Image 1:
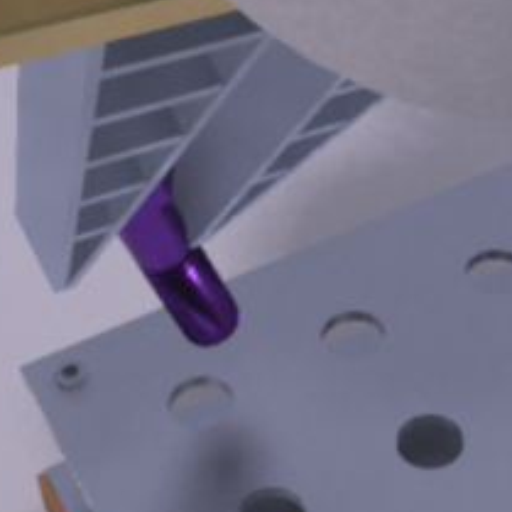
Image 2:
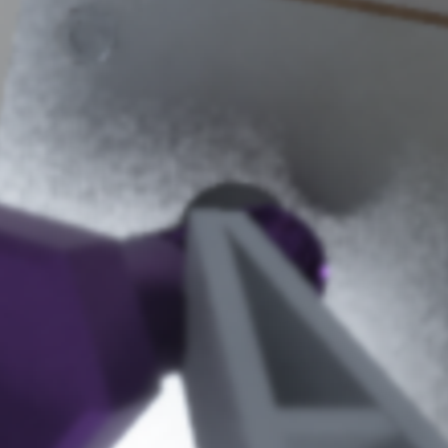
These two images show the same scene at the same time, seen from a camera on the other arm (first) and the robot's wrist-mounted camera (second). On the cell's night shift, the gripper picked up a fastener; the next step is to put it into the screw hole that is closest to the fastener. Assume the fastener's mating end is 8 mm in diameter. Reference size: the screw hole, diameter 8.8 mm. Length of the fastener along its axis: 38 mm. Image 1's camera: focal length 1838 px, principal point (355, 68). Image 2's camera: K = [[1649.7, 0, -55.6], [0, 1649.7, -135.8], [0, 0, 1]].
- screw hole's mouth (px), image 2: (235, 243)
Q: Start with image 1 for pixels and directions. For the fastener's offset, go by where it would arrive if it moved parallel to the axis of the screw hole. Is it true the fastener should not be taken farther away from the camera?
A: Yes
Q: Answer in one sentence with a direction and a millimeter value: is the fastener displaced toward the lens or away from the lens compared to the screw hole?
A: It is displaced 2.0 mm away from the lens.
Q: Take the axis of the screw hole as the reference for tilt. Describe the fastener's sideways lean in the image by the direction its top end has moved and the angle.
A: Left, 15°
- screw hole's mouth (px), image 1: (200, 401)
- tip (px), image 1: (212, 321)
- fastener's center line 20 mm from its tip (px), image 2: (137, 310)
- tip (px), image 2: (272, 265)
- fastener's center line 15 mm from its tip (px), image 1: (172, 260)
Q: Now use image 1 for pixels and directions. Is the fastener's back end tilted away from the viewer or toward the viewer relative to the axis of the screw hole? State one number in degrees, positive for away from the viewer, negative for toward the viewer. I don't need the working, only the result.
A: -8
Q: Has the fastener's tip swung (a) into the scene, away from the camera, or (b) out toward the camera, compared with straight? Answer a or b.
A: a
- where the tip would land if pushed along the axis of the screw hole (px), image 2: (286, 240)
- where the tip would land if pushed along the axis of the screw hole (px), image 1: (221, 386)
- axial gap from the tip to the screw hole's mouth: 1.29 cm
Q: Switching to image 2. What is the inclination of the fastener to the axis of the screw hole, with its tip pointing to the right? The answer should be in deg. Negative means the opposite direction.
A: 17
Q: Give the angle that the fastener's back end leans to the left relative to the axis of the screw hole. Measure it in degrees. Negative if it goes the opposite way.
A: 17
